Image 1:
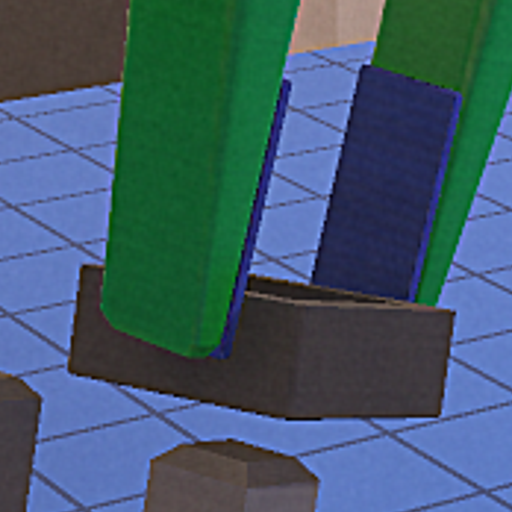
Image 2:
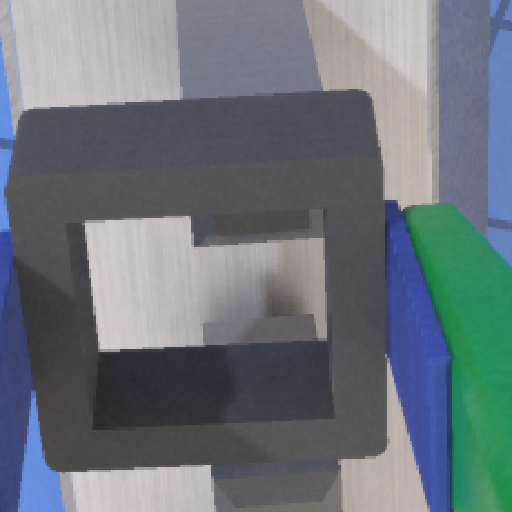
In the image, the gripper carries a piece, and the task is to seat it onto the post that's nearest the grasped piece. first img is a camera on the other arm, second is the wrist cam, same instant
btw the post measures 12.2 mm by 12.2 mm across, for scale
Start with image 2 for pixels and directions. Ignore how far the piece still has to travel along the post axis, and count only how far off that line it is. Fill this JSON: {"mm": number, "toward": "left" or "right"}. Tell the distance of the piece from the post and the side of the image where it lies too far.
{"mm": 5, "toward": "left"}
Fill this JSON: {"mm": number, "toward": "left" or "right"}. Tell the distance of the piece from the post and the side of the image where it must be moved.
{"mm": 5, "toward": "right"}
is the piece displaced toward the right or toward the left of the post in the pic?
toward the left
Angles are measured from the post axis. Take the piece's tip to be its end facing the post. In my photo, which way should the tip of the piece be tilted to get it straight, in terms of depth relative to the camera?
Away from the camera
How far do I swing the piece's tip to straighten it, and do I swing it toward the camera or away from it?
3.0°, away from the camera
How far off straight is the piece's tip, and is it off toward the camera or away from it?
3.0°, toward the camera
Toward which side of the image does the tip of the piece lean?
Right
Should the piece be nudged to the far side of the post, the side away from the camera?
No
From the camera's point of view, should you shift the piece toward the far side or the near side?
The near side
